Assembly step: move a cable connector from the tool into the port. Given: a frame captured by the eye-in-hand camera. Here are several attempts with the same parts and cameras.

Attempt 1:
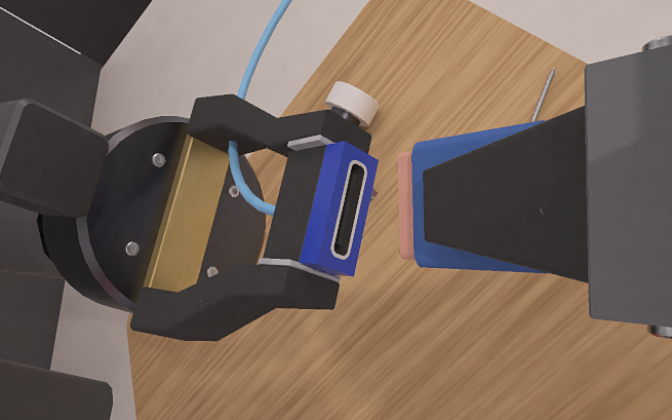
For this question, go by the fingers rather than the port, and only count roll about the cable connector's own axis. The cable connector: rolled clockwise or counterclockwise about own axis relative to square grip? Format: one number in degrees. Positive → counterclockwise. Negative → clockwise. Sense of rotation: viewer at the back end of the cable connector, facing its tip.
0
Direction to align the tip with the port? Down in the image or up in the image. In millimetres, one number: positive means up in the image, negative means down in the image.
0.1
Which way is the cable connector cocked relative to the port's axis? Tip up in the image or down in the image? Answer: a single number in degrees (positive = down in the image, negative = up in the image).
0
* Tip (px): [404, 206]
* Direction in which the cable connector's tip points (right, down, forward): [-0.64, 0.01, 0.77]

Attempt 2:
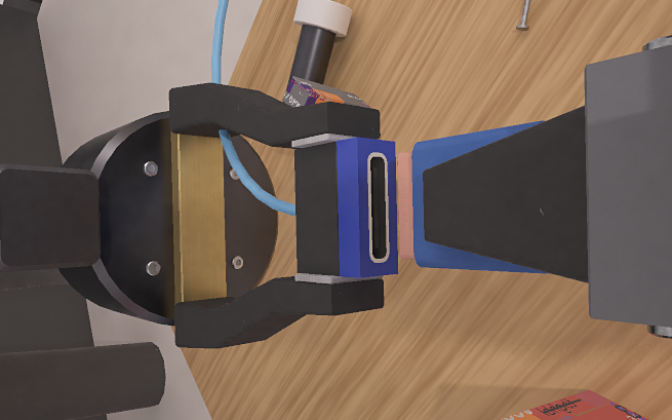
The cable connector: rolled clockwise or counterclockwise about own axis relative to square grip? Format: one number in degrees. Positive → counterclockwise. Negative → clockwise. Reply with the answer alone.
0
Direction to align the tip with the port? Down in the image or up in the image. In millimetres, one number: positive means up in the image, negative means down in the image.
0.0
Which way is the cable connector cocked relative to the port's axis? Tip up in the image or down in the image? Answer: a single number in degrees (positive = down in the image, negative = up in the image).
0
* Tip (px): [404, 206]
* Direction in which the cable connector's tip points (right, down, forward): [-0.64, 0.01, 0.77]

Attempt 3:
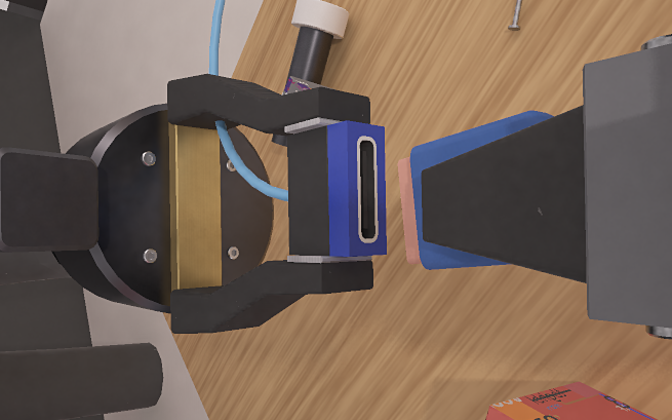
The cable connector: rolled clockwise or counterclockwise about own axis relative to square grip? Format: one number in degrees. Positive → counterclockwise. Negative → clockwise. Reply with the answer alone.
0
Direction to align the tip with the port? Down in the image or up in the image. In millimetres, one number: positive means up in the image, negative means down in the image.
6.0
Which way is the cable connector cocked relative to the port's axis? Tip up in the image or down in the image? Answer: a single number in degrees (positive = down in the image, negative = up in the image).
5
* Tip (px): [408, 211]
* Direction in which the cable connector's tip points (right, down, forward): [-0.59, 0.11, 0.80]

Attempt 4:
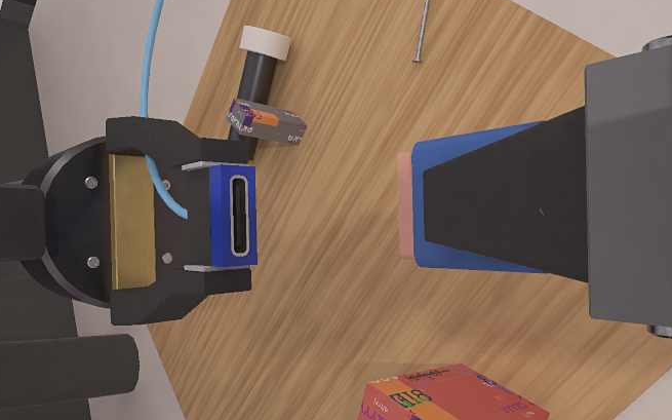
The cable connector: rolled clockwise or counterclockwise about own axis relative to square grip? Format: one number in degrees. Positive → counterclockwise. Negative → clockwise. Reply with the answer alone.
0
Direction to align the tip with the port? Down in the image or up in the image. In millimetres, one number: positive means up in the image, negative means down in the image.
0.0
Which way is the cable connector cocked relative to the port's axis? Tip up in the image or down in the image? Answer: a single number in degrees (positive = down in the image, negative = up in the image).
0
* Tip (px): [404, 206]
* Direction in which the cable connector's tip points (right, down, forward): [-0.64, 0.01, 0.77]
